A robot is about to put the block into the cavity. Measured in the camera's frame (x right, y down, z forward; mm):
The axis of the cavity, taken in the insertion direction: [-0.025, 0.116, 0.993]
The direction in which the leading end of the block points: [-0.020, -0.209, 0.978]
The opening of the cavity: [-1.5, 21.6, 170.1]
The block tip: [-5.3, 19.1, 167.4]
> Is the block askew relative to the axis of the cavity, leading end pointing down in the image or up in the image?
up
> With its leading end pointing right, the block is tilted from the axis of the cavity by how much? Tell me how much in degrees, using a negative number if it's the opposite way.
0
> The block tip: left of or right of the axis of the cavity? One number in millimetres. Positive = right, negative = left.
-4
